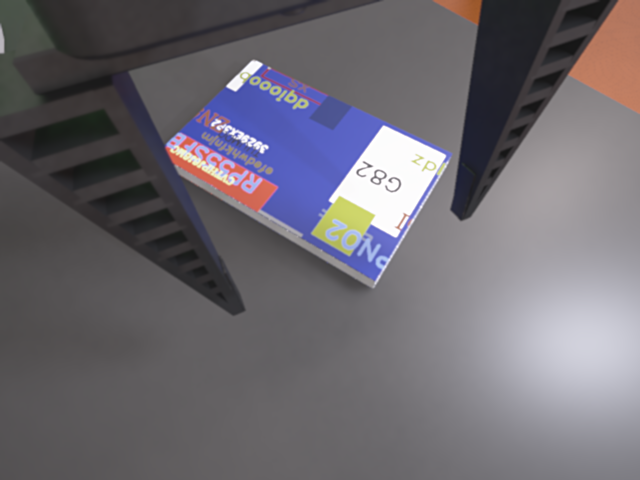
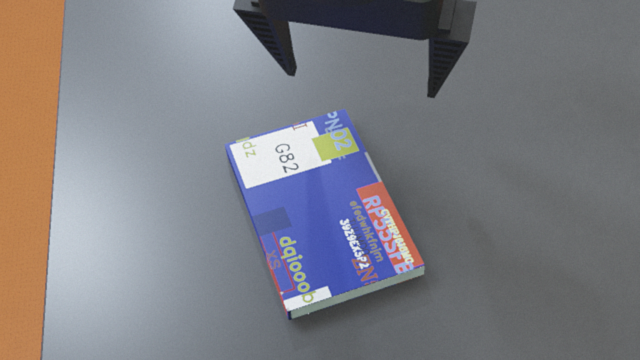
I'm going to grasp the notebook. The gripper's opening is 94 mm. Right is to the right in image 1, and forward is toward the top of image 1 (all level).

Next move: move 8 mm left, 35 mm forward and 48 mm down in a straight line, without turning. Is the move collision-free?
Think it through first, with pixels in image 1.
Path of the gripper's tip: [355, 256] to [330, 231]
Height above the table: 47 mm to -1 mm
After 43 mm, a finger hits the notebook at [412, 201].
Answer: No.
